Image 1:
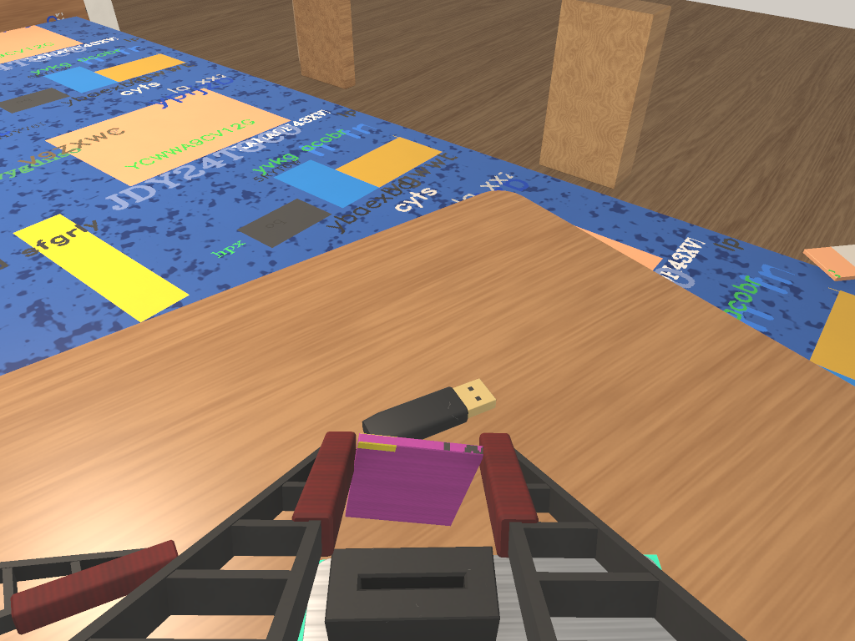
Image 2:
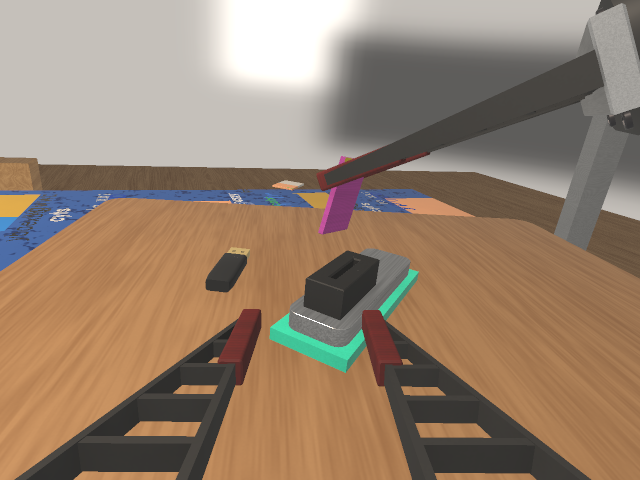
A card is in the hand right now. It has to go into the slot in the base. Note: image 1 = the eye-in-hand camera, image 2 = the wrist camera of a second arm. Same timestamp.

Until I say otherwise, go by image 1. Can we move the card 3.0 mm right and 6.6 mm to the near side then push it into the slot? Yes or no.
No. Swing the card's tail end 9° left and 8° to the far side, pivoting on its leading end. Then make that move, and guide it straight in.
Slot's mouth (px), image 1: [412, 581]
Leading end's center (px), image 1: [398, 517]
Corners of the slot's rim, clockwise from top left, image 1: [360, 576], [464, 574], [465, 586], [359, 588]
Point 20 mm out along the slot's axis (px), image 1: [412, 535]
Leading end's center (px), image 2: [333, 231]
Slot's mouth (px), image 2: [345, 267]
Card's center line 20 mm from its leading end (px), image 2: [347, 186]
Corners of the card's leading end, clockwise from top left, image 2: [317, 232], [343, 227], [347, 229], [322, 234]
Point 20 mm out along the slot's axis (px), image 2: [350, 225]
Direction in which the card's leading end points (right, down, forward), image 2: [-0.28, 0.92, 0.27]
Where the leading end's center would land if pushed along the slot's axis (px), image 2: [329, 266]
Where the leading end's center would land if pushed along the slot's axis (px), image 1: [399, 555]
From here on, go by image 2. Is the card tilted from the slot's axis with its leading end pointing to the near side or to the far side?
Near side
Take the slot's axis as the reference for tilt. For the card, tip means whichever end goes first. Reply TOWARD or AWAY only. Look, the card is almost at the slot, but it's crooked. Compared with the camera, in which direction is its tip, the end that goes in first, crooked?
TOWARD
